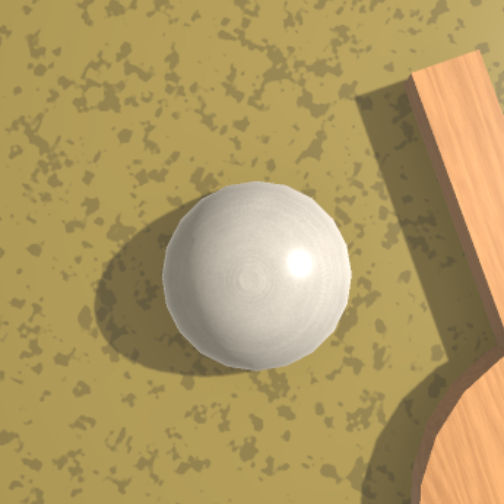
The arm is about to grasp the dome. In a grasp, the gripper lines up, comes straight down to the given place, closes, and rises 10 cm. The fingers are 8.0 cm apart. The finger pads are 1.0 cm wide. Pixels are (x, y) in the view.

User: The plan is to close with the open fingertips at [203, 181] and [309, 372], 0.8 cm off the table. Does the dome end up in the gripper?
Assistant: Yes.
